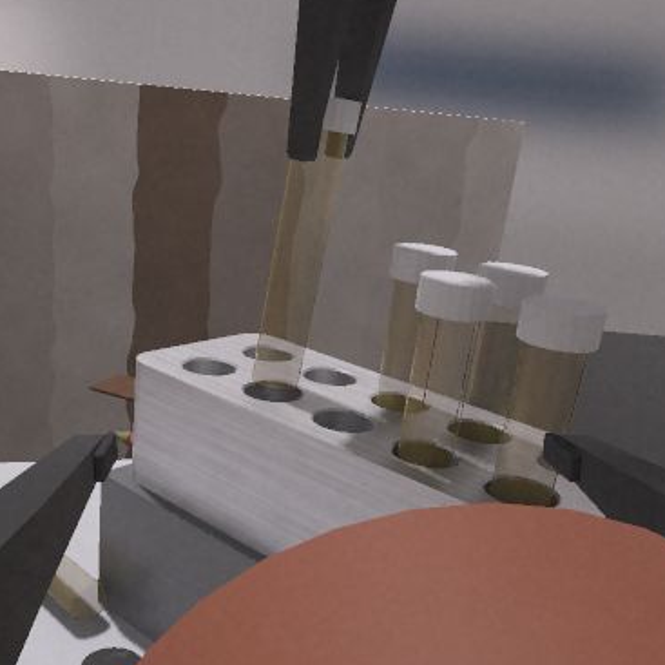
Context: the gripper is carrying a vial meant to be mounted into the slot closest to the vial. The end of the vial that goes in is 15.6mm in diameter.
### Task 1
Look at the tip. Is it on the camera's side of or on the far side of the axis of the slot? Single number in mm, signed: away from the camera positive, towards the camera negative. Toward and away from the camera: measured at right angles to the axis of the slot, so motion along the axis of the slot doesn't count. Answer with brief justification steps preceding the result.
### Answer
Tip at (274, 384), slot at (272, 391)
Gap along the axis ≈ 0.7 mm
Pushed straight in, it lands at (274, 386)
Its miss has a component of 5.3 px away from the camera
Scale that way ≈ 0.99 px/mm
Offset = 5.3 / 0.99 = 5.4 mm
Final answer: 5.4

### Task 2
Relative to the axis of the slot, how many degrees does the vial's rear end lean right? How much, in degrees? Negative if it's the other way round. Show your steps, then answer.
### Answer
Tip at (274, 384)
50 mm back along its center line: (302, 233)
If it were straight, that would be at (290, 231)
The difference has a component of 12.6 px right
At about 3.22 px/mm, that's 12.6 / 3.22 = 3.9 mm
Its rear end leans asin(3.9 / 50) = 4° that way, so its tip points left
Final answer: 4
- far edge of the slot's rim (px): (273, 382)
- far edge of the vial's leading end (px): (274, 377)
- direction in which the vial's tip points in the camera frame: [-0.17, 0.91, 0.37]
